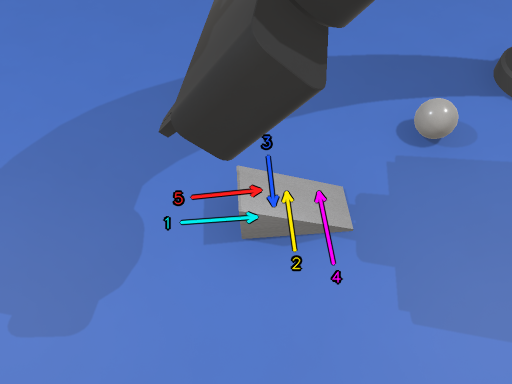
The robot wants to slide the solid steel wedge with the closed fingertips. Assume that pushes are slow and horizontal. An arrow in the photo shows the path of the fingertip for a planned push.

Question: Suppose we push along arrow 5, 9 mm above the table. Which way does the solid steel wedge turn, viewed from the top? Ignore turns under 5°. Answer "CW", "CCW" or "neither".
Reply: CW
